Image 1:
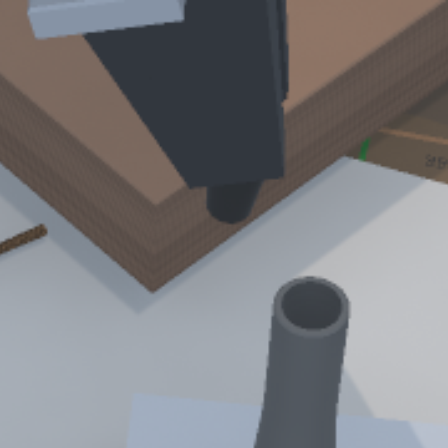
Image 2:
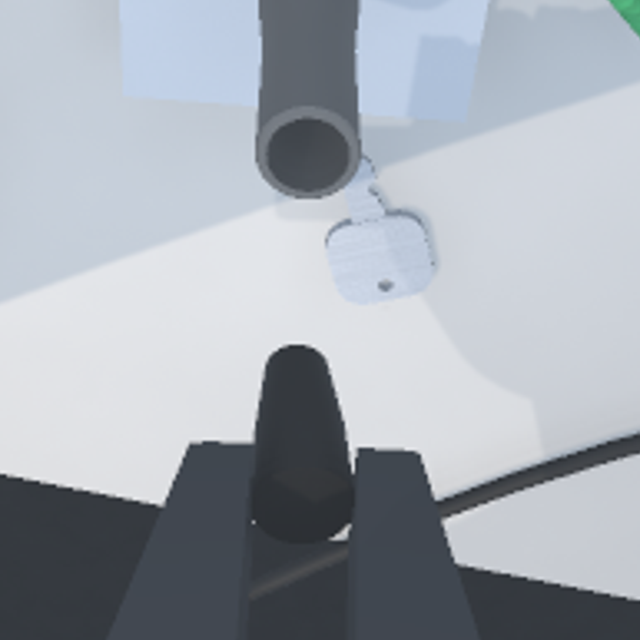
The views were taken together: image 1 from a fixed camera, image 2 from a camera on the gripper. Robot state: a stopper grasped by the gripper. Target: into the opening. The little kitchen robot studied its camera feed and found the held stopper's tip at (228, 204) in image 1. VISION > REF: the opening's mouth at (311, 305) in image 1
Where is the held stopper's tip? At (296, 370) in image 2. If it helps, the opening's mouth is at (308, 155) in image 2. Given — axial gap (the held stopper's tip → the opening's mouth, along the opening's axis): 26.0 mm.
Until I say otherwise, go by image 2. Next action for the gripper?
Tilt the stopper's tail end 2° left and 5° away from the camera, pivoting on its tip. Shift the stopper 1.3 mm right and 17.5 mm toward the camera. Then push it straight in.
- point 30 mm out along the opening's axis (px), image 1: (324, 200)
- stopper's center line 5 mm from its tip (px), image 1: (232, 187)
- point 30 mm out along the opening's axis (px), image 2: (307, 285)
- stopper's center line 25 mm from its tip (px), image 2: (303, 497)
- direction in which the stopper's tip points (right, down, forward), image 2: [-0.05, -0.61, 0.79]
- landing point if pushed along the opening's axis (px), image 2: (298, 256)
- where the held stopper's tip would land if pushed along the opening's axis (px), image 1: (222, 296)
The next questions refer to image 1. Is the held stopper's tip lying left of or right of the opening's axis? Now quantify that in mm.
left, 17.6 mm
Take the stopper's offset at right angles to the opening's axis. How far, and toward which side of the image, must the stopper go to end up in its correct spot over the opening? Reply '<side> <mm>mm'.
right 17.6mm
